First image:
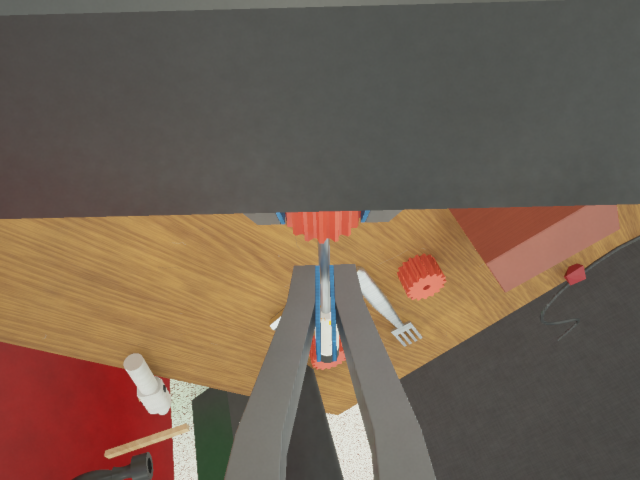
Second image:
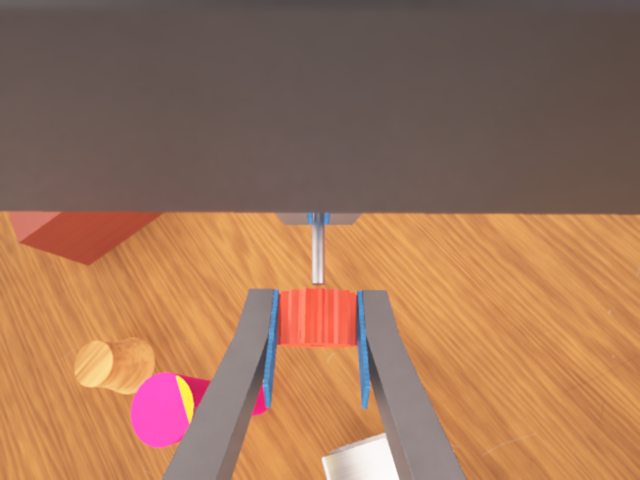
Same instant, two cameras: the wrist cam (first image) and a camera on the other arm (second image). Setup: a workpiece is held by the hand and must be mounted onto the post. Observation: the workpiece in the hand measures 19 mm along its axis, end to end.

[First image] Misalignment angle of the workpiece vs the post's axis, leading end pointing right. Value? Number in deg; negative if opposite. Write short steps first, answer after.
Leading end at (322, 215)
10 mm back along its center line: (322, 196)
If it were straight, that would be at (322, 197)
The difference has a component of 0.2 px right
At about 2.64 px/mm, that's 0.2 / 2.64 = 0.1 mm
Its tail end leans asin(0.1 / 10) = 1° that way, so its leading end points left
Answer: -1
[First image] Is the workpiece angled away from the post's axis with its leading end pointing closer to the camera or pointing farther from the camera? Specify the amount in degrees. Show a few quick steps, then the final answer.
If it were straight, the workpiece would be seen about 45° from end-on
It's seen about 46° from end-on
Its tail end leans 46 - 45 = 1° farther from the camera, so its leading end points closer to the camera
Answer: 1 degree closer
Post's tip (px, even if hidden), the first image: (322, 225)
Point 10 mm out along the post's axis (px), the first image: (322, 207)
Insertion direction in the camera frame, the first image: [0.03, 0.67, 0.74]
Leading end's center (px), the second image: (318, 294)
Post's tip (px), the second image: (318, 284)
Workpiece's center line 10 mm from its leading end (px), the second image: (317, 321)
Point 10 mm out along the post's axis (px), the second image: (318, 310)
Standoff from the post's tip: 3.8 mm
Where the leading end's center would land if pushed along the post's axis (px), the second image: (318, 284)
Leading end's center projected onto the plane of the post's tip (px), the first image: (323, 222)
